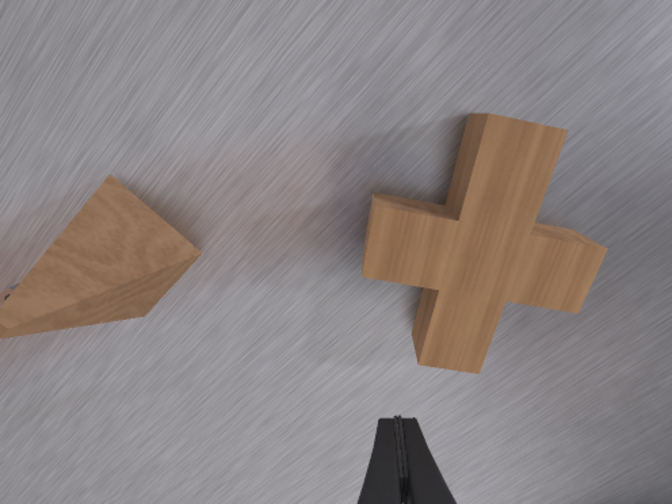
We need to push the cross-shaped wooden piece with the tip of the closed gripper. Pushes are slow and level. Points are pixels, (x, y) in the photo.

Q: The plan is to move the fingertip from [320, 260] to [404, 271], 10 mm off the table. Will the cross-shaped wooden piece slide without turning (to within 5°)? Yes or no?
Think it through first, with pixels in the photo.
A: In the photo, it goes mostly right.
The center of mass is at [474, 251]. Projected to the push's height, it's at [471, 248].
The push's line passes below the center of mass.
Pushing right, below the center of mass, turns it counterclockwise.
Answer: No
